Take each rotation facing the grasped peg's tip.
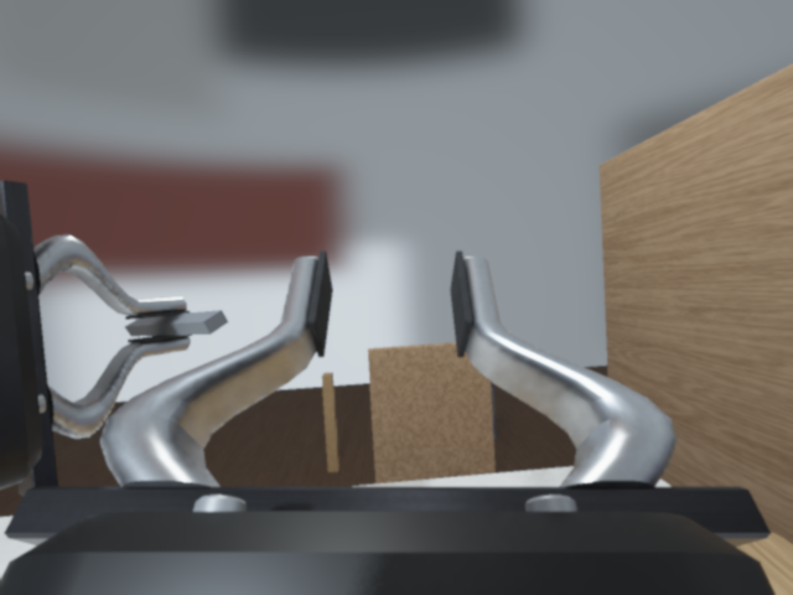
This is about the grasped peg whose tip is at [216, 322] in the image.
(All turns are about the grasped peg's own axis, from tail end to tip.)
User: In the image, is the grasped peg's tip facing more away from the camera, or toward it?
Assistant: toward
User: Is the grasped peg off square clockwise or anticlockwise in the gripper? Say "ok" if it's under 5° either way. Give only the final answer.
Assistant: anticlockwise
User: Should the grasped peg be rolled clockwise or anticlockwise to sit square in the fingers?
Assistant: clockwise
